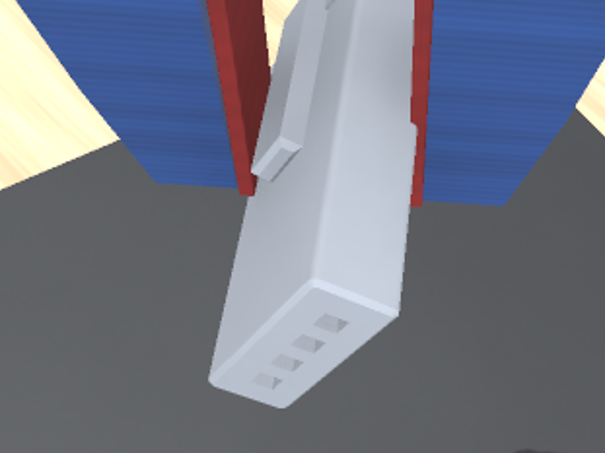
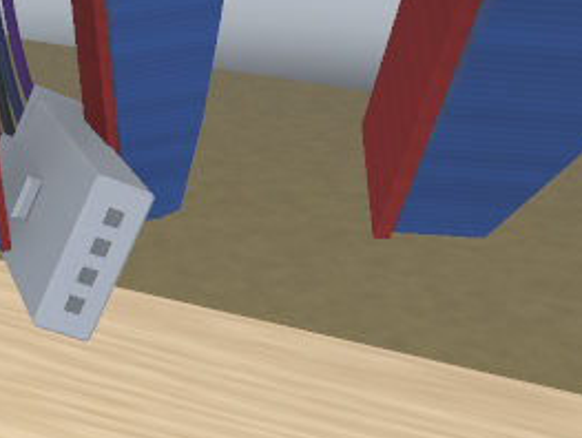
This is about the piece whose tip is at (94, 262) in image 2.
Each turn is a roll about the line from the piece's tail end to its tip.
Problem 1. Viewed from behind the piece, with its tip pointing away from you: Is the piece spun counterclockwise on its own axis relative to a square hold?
Yes
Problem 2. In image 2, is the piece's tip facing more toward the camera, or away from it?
Toward
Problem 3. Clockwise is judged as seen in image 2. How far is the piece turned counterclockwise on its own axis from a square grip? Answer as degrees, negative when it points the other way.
-30
